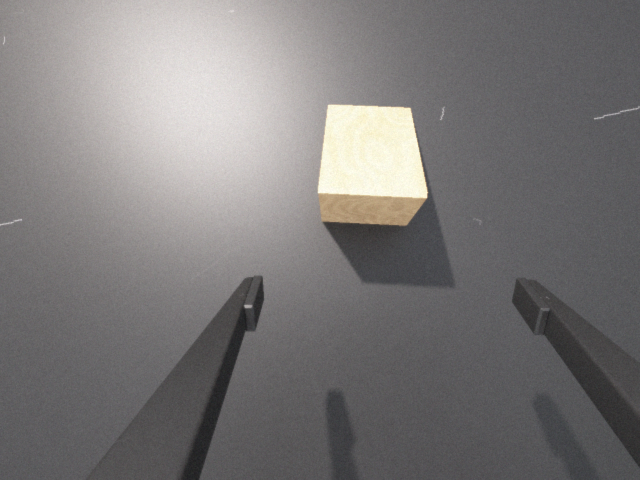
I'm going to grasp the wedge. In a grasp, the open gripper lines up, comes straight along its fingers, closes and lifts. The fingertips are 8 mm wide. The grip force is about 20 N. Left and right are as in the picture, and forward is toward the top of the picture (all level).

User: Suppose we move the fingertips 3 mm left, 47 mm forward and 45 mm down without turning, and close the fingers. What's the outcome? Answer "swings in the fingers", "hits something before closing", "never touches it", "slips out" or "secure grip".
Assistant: secure grip

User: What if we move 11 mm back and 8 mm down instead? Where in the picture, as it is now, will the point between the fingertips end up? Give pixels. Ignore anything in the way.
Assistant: (385, 328)

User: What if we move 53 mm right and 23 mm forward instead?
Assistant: (575, 206)
